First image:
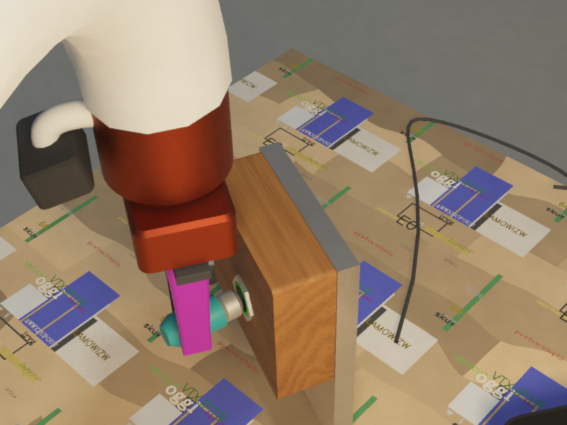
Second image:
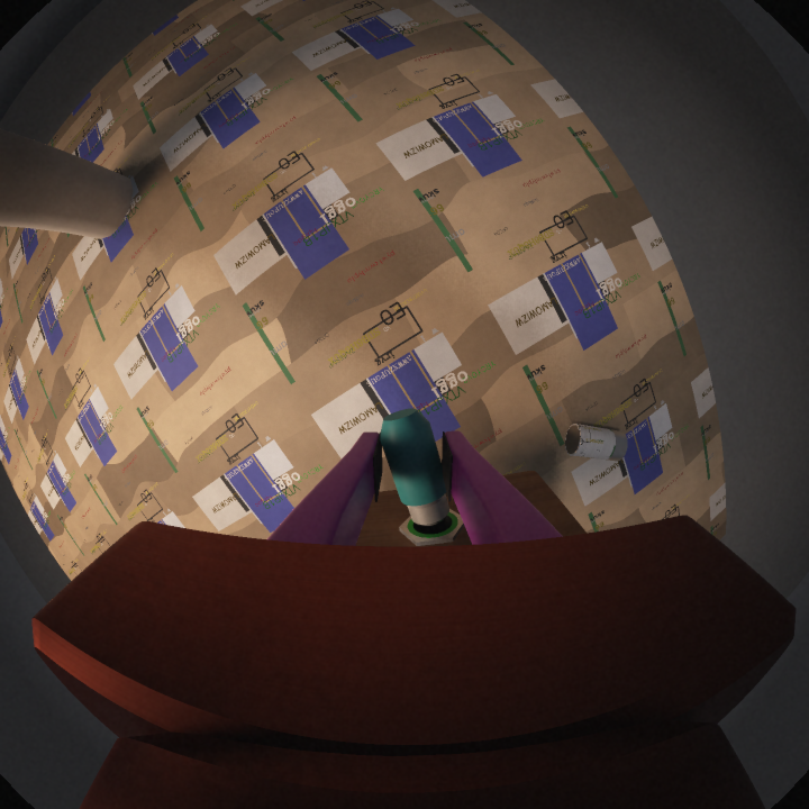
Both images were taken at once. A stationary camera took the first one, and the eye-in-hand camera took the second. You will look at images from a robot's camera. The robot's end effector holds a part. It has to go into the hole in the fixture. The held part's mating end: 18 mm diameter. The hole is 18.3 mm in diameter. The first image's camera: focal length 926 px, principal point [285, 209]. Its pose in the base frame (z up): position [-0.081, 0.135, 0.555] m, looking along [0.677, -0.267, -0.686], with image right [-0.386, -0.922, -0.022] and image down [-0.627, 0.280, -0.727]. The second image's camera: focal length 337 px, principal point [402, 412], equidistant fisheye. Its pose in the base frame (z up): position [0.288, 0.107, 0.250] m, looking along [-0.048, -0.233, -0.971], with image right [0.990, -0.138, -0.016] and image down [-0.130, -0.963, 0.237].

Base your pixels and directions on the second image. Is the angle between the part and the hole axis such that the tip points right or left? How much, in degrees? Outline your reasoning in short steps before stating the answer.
Tip at [432, 517]
50 mm back along its center line: [400, 417]
If it were straight, that would be at [419, 414]
The difference has a component of 18.6 px left
At about 2.42 px/mm, that's 18.6 / 2.42 = 7.7 mm
Its tail end leans asin(7.7 / 50) = 9° that way, so its tip points right
Answer: right, 9 degrees
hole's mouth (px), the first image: [241, 298]
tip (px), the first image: [238, 300]
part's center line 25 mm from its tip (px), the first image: [203, 317]
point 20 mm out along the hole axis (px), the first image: [211, 308]
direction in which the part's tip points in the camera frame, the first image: [0.85, -0.37, 0.37]
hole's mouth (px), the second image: [432, 523]
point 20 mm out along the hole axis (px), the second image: [428, 485]
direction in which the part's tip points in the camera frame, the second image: [0.29, 0.93, 0.22]
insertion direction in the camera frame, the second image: [0.14, 0.96, 0.23]
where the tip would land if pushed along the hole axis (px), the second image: [432, 521]
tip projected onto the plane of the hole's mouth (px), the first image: [241, 299]
